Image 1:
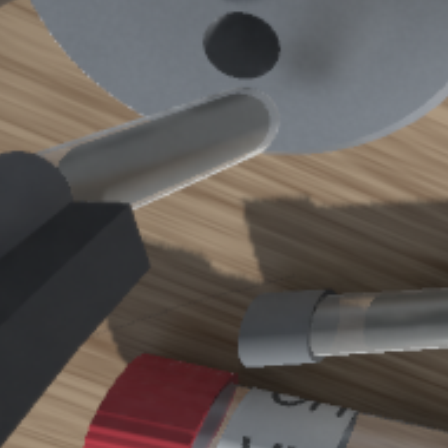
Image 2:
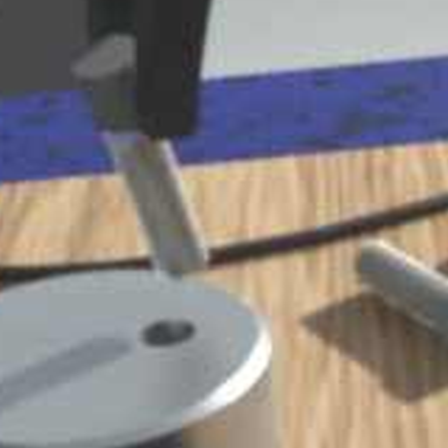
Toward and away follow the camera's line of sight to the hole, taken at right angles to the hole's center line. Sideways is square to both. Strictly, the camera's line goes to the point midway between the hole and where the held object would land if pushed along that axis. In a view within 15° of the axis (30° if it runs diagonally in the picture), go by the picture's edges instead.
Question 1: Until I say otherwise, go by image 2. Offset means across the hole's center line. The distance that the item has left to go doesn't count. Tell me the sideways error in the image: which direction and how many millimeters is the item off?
Right, 4.1 mm
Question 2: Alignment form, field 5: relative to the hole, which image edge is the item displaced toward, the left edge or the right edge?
Right edge
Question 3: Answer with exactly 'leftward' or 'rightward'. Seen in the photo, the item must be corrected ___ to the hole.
leftward
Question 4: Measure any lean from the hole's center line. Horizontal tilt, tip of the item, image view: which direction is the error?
Right
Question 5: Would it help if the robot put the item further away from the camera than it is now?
No
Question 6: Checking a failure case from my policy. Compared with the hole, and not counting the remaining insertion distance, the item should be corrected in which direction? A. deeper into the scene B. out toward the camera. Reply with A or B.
B
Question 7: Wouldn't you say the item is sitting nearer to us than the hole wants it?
No
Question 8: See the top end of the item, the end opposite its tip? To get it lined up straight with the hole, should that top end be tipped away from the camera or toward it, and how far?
Away from the camera, 12 degrees.
